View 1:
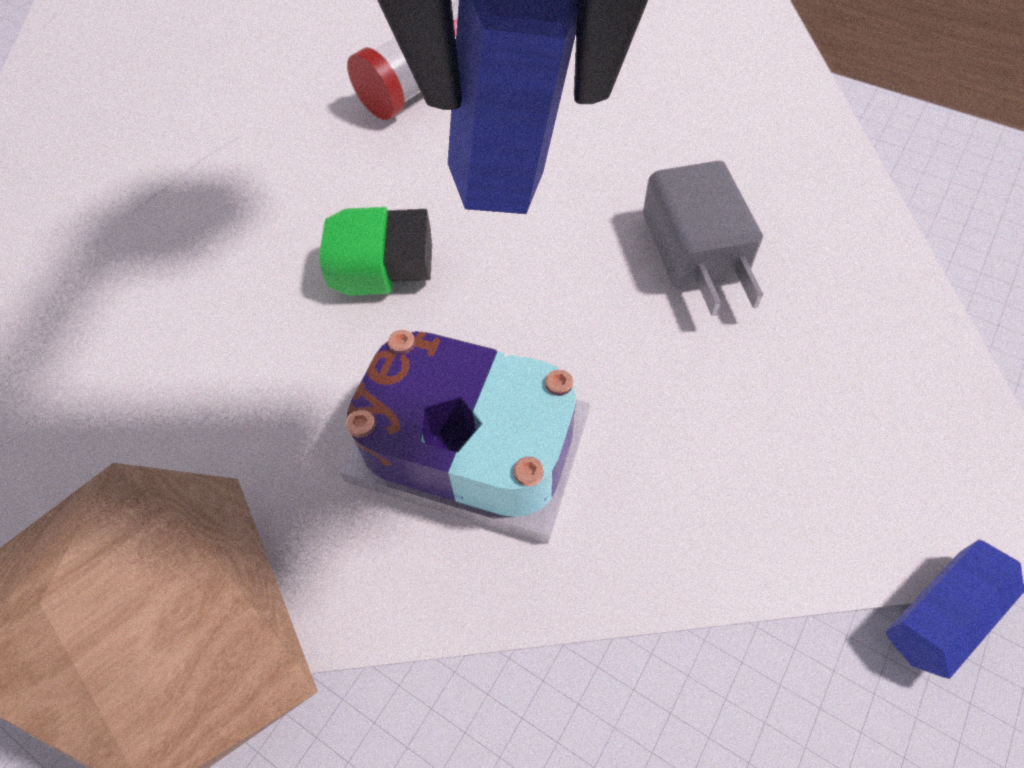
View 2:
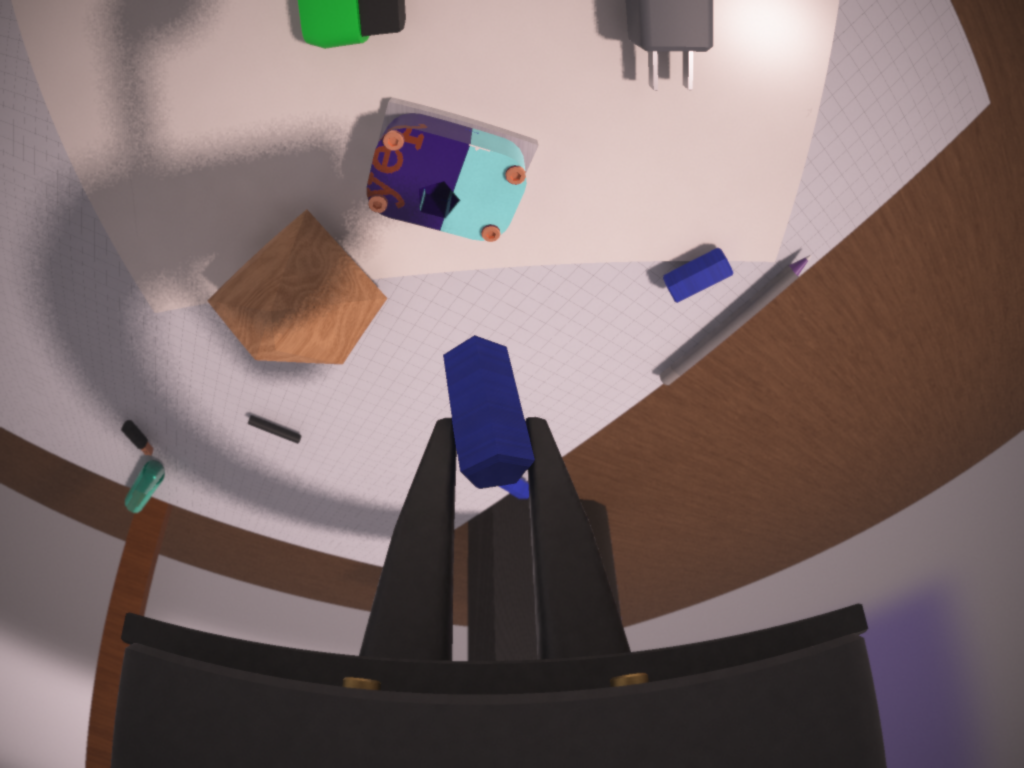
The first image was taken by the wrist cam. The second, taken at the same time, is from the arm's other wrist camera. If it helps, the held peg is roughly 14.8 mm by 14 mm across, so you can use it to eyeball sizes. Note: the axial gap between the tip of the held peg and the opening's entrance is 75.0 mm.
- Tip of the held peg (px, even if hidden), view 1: (495, 184)
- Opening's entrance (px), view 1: (449, 423)
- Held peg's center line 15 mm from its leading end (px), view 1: (507, 105)
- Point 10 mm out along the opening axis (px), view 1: (444, 402)
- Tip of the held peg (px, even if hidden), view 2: (474, 353)
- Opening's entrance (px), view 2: (437, 200)
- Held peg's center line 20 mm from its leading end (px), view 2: (488, 427)
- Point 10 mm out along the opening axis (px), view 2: (434, 214)
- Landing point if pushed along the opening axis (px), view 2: (480, 200)
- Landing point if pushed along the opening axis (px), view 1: (511, 423)
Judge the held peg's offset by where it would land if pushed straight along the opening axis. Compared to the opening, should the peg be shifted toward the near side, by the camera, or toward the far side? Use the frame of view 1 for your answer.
Toward the far side, 2 mm.
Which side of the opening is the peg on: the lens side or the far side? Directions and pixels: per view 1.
the lens side
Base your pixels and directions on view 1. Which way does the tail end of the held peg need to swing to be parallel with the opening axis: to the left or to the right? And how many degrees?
Left, 9 degrees
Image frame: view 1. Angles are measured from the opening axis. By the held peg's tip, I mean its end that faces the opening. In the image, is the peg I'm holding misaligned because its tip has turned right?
No
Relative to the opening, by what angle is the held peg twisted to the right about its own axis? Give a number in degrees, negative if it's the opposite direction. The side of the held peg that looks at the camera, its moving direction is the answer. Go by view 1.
19
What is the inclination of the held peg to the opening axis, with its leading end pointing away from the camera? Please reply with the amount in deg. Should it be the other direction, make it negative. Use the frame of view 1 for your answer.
6
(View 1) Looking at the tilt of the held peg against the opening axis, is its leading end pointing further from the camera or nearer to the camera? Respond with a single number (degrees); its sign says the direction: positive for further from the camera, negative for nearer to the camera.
6
